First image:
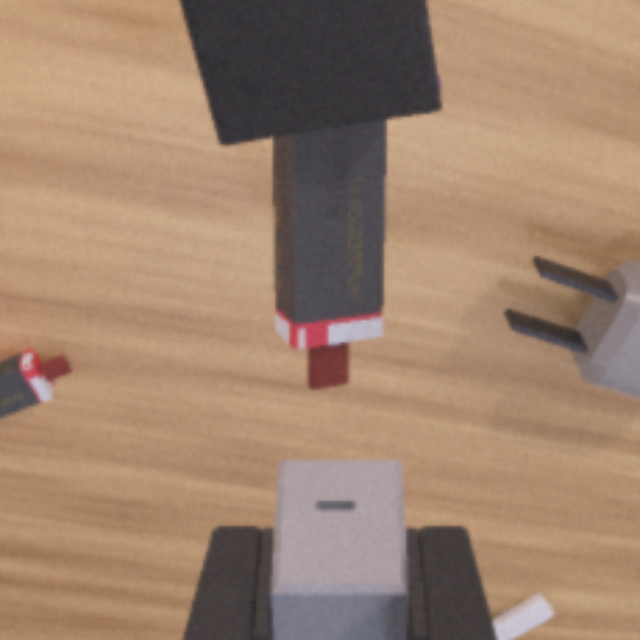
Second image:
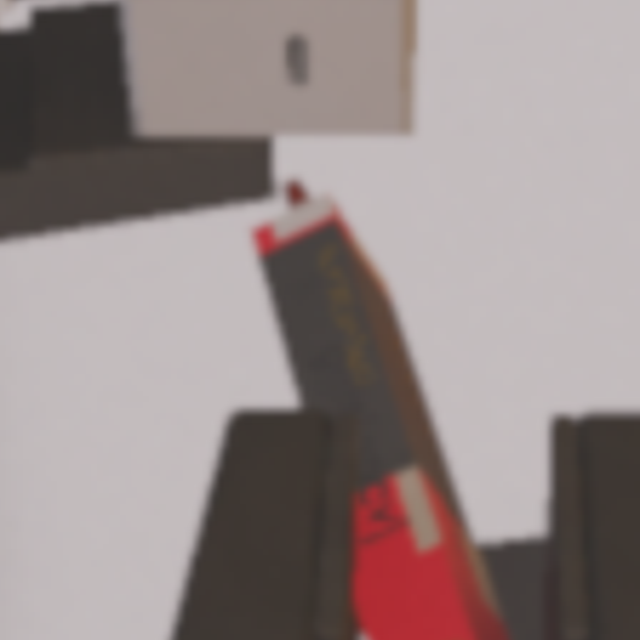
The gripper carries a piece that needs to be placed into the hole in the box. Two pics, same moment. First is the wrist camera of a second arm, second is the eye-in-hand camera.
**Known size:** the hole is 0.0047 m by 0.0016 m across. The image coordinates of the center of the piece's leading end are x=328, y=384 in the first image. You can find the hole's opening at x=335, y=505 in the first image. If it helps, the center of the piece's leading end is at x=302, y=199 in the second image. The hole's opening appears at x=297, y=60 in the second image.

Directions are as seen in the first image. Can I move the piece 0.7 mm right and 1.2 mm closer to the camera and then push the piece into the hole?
No. Swing the piece's back end 14° closer to the camera, pivoting on its tip. Roll it 23° clockwise, as seen from its back end. Then make that move, and push it straight in.
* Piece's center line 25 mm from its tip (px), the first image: x=329, y=145
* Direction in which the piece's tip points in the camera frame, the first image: [-0.01, 0.86, 0.51]
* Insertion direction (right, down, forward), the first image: [0.00, 0.71, 0.71]
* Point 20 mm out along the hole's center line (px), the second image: x=280, y=246
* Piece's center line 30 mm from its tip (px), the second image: x=406, y=535
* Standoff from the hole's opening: 16.1 mm
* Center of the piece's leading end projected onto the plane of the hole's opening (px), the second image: x=314, y=53
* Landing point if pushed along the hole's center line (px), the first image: x=329, y=497

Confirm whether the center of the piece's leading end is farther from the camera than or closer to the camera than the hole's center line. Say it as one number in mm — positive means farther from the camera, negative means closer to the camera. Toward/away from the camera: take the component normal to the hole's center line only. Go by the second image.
-0.8

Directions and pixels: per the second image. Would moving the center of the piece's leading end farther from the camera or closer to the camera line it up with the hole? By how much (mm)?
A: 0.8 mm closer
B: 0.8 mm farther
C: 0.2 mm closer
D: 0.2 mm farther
B
